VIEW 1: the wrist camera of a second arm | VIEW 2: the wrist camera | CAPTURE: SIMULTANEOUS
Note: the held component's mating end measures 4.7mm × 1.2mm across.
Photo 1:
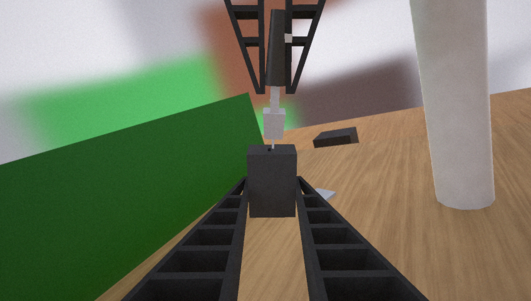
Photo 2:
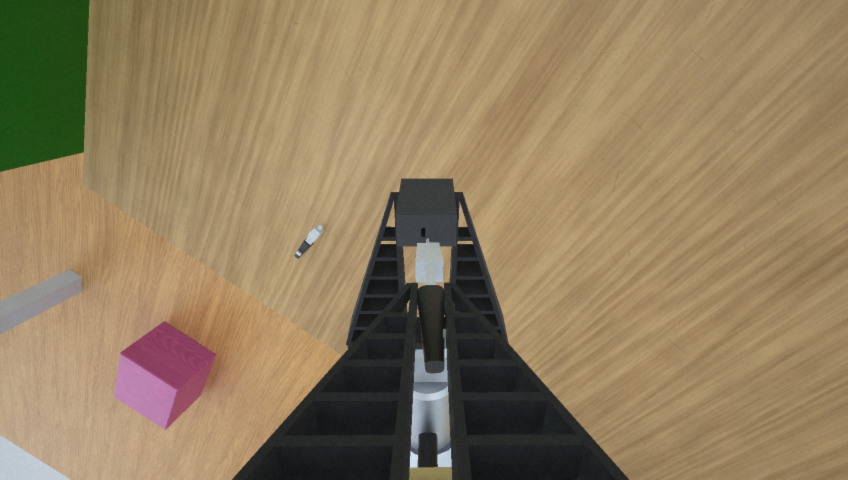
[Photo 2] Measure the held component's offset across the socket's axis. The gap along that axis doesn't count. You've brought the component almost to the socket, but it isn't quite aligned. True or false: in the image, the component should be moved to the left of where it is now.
True
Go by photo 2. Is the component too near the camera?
No
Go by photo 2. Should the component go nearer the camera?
Yes
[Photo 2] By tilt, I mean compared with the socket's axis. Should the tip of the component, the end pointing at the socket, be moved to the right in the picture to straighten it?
Yes
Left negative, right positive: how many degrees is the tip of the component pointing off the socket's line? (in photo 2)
-3°
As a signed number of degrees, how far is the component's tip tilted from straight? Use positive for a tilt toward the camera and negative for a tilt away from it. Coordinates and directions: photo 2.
+5°
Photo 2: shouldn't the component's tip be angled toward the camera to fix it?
no
